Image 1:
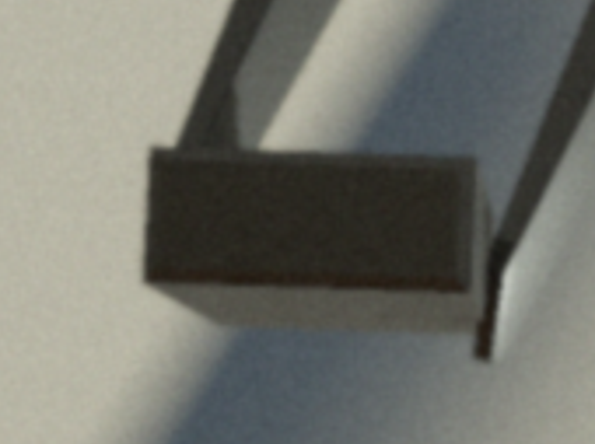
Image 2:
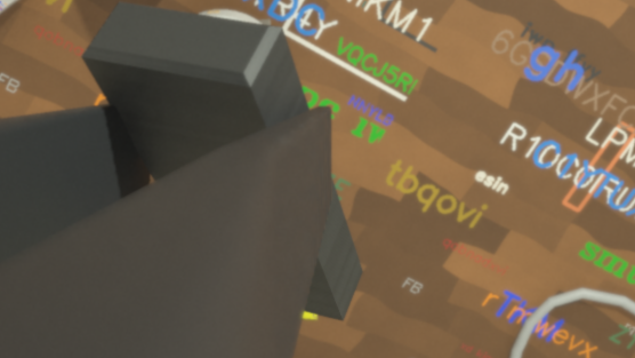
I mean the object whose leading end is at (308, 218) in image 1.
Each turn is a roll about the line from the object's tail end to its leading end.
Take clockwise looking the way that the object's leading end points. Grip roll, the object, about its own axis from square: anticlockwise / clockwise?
Clockwise
